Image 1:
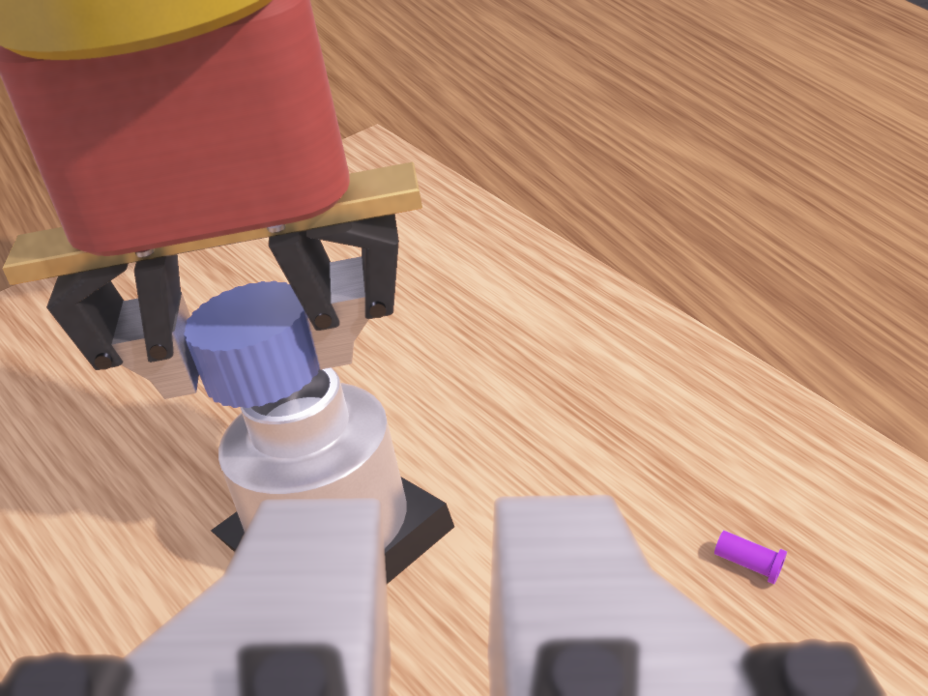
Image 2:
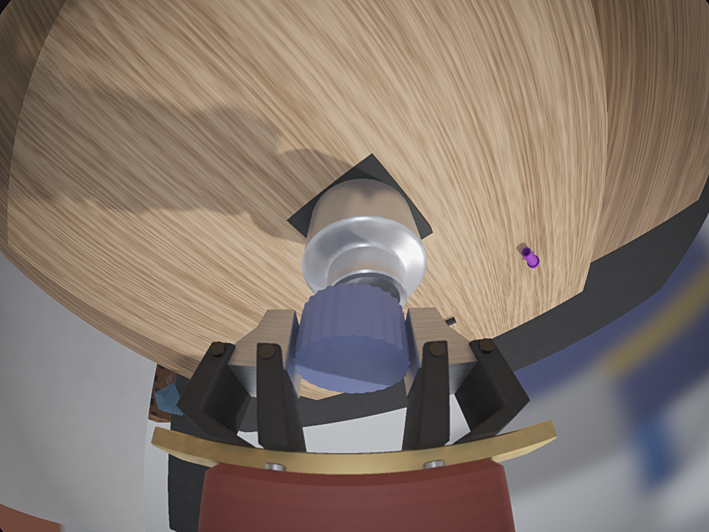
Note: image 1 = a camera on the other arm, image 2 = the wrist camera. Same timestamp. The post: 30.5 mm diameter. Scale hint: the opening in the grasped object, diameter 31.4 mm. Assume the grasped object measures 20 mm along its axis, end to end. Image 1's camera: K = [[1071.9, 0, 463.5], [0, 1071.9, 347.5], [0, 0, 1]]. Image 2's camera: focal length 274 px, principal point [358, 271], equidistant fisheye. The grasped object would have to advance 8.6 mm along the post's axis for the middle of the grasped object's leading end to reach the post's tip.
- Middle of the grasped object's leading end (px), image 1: [264, 370]
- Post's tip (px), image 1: [289, 389]
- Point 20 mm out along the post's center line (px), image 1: [272, 335]
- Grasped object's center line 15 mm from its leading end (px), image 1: [249, 327]
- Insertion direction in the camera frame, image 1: [0.14, 0.81, 0.57]
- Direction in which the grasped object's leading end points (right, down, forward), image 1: [0.18, 0.81, 0.55]
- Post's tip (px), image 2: [366, 301]
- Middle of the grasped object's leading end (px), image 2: [352, 320]
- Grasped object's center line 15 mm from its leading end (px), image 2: [351, 356]
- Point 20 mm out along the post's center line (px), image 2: [369, 347]
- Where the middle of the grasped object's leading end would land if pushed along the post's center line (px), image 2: [352, 302]
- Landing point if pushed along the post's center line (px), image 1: [271, 393]
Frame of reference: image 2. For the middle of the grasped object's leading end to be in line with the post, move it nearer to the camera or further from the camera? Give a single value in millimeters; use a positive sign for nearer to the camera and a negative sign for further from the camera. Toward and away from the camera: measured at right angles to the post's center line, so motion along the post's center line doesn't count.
-0.2
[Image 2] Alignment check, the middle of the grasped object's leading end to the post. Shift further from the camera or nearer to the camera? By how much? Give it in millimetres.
Further, 0.2 mm
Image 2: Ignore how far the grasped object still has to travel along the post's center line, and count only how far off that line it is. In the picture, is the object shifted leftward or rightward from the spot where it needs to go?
It's shifted leftward.
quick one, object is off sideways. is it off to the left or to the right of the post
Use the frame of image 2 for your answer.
to the left
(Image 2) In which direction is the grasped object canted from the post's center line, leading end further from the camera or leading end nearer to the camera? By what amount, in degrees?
Further, 2°
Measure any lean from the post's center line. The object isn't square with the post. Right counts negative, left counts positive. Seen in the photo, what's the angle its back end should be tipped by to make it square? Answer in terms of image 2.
-2°
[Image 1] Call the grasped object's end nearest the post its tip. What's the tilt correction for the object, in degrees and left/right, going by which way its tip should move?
2° left
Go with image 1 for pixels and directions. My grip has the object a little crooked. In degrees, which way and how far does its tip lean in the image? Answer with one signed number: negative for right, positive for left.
-2°
